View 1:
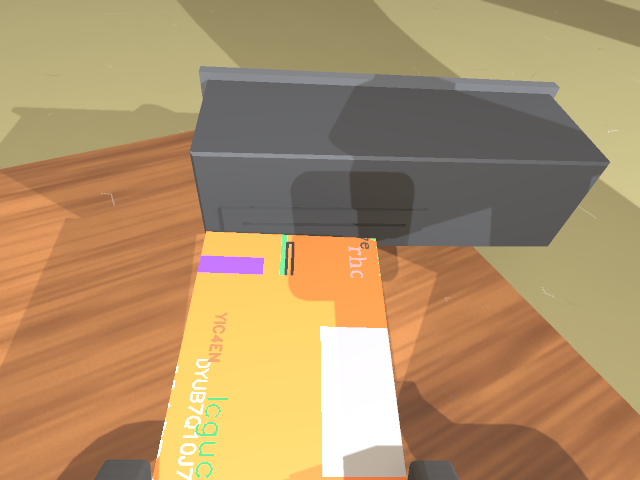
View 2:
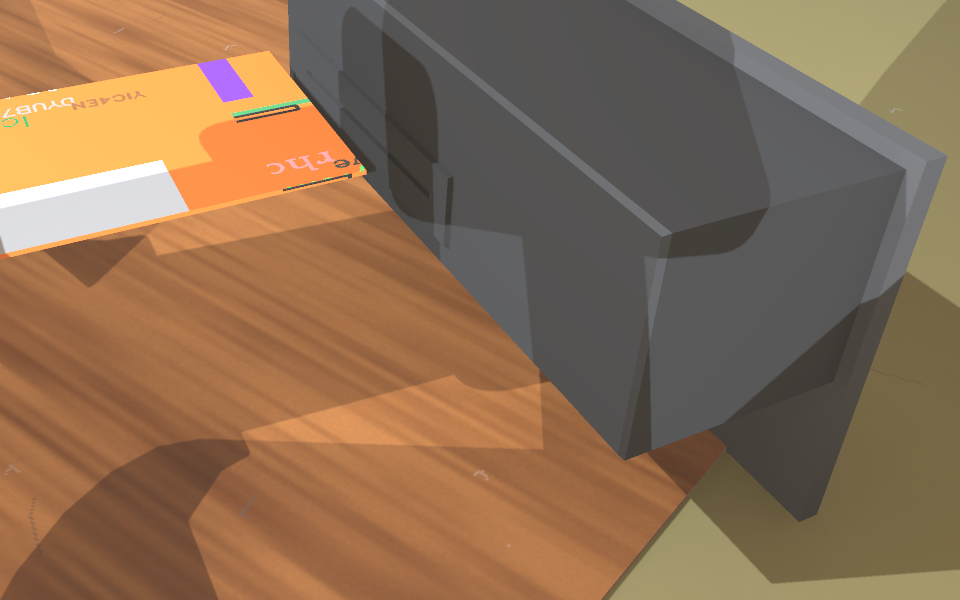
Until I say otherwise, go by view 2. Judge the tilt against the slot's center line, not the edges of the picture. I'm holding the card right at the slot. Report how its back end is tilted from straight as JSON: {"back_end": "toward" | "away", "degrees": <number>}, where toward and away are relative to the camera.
{"back_end": "away", "degrees": 4}

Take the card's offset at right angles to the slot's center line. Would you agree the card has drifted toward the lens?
No

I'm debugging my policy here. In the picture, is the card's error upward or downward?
Upward

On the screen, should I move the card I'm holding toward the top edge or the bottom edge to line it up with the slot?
bottom

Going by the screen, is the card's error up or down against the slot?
The error is up on the screen.
